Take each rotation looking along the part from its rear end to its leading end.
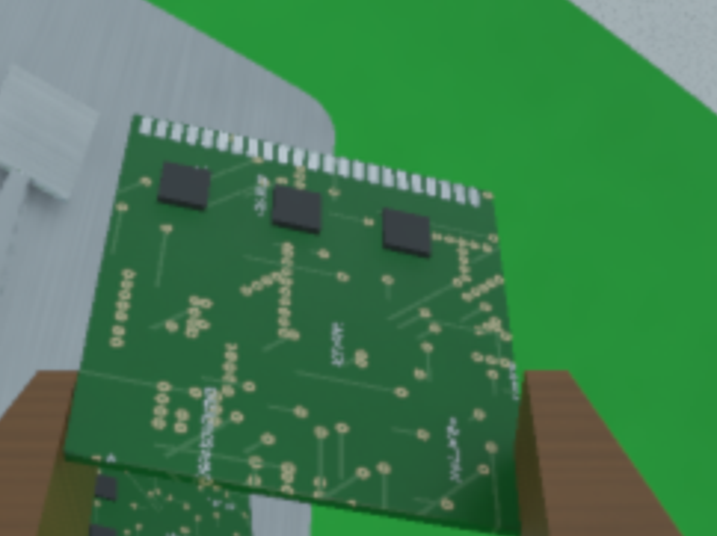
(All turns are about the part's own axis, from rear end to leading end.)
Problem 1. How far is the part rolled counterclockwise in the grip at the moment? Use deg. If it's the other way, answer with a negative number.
-16
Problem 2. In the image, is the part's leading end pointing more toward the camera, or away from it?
away
